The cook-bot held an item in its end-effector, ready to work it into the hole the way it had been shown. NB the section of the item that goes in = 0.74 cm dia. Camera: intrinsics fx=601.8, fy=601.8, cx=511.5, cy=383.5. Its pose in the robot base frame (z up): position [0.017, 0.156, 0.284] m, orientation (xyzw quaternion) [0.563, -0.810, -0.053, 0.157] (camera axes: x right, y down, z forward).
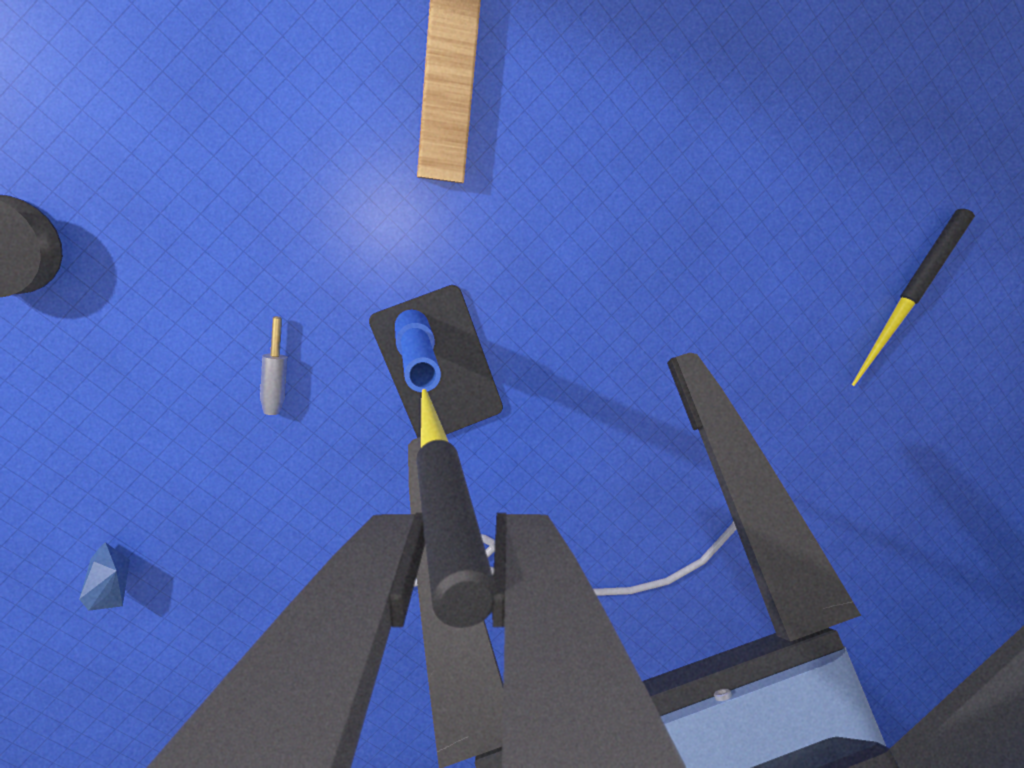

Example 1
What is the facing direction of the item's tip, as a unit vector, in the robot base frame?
[0.01, 0.00, -1.00]
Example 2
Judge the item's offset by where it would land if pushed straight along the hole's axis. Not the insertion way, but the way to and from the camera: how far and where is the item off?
2.8 mm too far from the camera
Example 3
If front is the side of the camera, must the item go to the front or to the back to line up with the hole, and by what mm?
To the front, 2.8 mm.
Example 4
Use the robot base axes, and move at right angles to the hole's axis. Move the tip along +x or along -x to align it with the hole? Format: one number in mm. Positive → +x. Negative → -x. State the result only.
2.6
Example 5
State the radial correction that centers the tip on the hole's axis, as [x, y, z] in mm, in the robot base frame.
[2.6, -1.0, 0.0]
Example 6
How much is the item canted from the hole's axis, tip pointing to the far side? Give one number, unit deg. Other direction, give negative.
-0.4
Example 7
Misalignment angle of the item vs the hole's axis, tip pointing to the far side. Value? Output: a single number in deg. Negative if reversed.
-0.4
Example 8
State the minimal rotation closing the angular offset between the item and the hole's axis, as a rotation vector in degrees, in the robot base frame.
[0, 0, 0]
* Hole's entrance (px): x=422, y=374
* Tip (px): x=424, y=391
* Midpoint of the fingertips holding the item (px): x=461, y=524
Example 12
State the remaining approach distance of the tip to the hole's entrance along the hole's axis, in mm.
Can't tell exactly from nearly end-on: about 6 to 27 mm. A look from the side would settle it.
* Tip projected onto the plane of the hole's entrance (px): x=422, y=383
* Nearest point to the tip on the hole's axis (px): x=424, y=382
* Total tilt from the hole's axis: 0.5°
